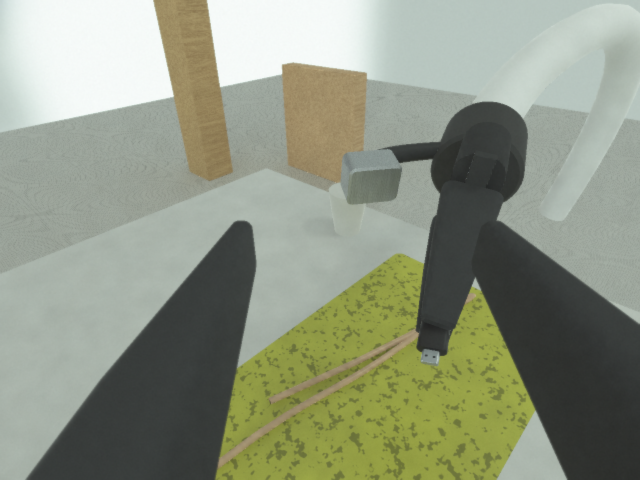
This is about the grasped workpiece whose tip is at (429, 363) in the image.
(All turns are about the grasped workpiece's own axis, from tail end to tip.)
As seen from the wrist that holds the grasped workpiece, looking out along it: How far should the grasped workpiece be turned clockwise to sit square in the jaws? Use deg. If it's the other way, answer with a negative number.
-14

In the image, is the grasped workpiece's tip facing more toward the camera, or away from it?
Toward

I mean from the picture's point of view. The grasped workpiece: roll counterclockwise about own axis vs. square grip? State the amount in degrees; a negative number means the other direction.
+14

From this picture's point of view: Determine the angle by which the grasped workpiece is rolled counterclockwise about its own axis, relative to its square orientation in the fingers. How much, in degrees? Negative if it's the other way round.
+14

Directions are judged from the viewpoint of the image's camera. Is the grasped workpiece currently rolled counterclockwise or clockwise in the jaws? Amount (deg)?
Counterclockwise, 14°
